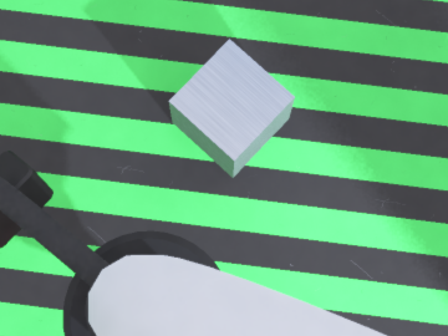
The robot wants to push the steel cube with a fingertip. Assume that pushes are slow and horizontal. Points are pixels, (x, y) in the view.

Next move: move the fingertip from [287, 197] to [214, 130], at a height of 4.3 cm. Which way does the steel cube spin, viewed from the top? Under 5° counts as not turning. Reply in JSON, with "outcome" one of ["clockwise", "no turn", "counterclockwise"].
{"outcome": "clockwise"}
